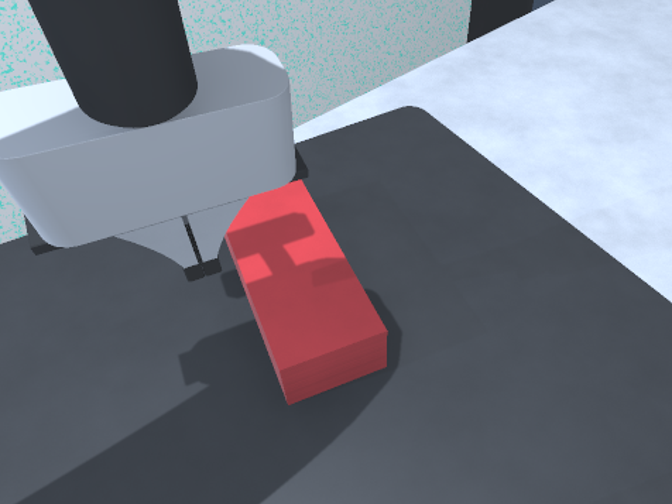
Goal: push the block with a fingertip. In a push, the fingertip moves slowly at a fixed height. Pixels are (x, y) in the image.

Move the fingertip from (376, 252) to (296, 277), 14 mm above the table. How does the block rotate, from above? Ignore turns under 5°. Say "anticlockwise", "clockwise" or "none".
none
